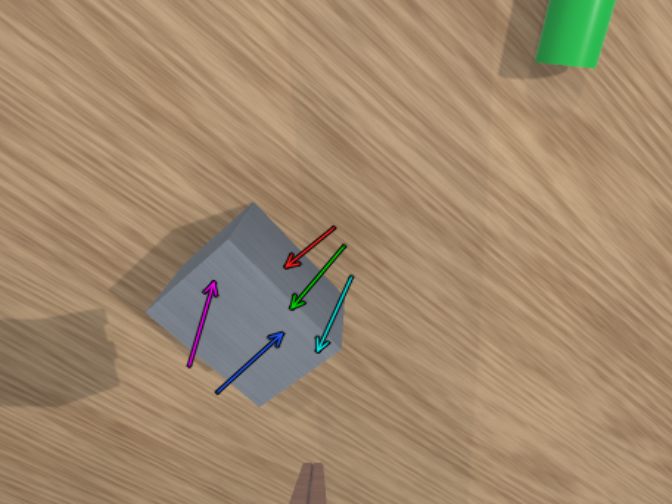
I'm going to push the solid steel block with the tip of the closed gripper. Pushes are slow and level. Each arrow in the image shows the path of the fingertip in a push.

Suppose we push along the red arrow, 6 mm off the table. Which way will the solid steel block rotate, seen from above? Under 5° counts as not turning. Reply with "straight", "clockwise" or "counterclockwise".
straight

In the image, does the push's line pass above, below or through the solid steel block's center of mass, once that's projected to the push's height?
Through it

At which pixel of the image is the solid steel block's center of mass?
(256, 303)

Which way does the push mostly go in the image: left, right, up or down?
left

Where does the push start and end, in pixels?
From (334, 227) to (286, 266)
